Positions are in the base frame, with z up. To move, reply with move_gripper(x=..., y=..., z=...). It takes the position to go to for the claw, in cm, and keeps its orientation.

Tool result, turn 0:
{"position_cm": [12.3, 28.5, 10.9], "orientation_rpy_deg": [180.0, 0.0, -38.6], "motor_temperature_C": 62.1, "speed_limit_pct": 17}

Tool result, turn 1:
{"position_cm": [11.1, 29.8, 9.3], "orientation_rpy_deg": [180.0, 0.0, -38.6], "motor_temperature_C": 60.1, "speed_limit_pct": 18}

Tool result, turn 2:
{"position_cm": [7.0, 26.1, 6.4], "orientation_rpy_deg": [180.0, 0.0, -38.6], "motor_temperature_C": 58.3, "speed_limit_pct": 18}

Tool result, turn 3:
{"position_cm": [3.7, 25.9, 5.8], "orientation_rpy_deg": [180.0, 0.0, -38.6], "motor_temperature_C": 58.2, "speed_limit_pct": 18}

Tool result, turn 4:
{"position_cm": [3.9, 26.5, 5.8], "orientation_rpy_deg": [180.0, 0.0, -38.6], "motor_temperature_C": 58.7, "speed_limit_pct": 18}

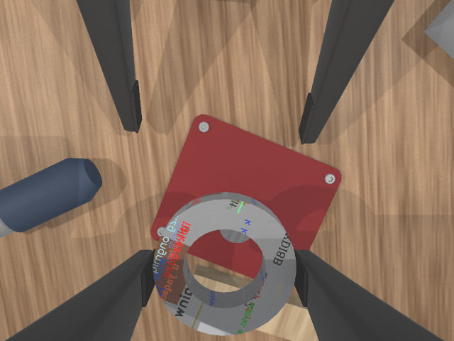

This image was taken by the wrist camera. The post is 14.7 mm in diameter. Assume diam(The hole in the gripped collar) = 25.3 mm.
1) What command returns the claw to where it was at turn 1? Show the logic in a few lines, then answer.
Now at [3.9, 26.5, 5.8]
Move by [7.2, 3.3, 3.5]
x: 3.9 + 7.2 = 11.1
y: 26.5 + 3.3 = 29.8
z: 5.8 + 3.5 = 9.3
Answer: move_gripper(x=11.1, y=29.8, z=9.3)
